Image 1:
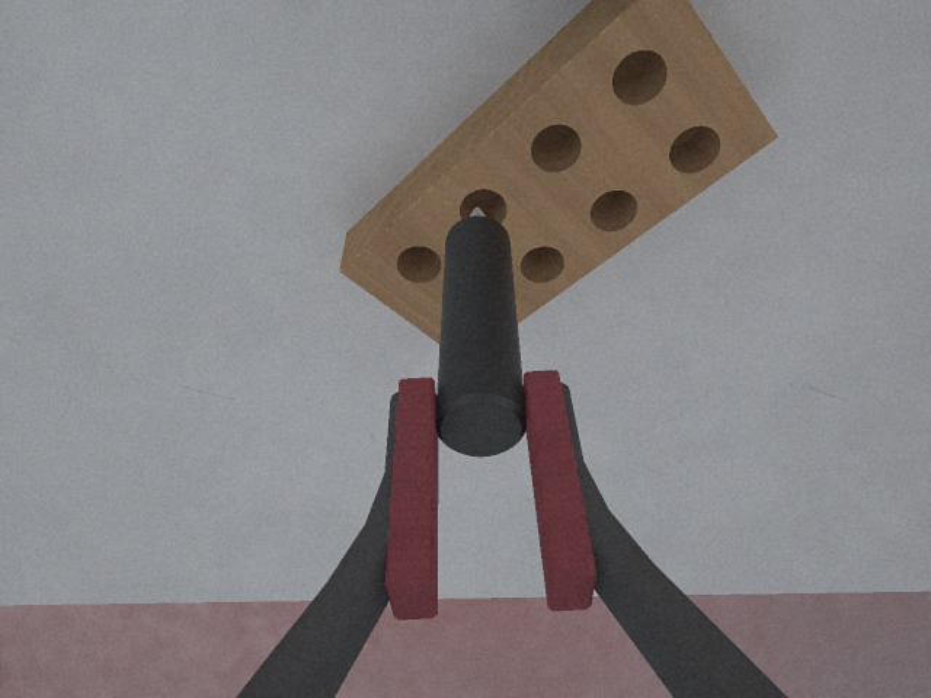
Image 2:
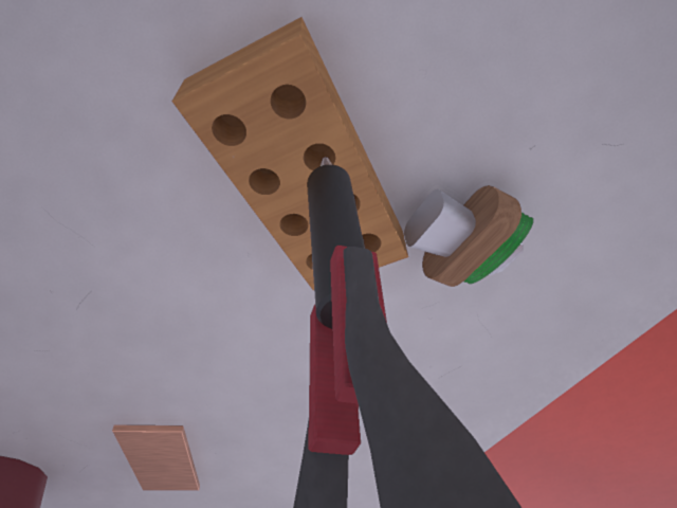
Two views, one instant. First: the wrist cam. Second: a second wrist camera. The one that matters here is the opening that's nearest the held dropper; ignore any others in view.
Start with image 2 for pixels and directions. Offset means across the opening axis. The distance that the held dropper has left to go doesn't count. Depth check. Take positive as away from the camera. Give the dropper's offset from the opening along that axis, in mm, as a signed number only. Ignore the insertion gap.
-1.0

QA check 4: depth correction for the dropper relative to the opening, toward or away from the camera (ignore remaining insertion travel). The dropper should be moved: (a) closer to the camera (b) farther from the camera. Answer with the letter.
b

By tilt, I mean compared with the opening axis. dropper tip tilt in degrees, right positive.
-3

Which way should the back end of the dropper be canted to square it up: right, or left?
It should be canted left.

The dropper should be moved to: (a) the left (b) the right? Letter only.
a

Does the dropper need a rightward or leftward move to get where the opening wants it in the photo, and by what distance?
Leftward, 2.3 mm

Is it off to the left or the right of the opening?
right
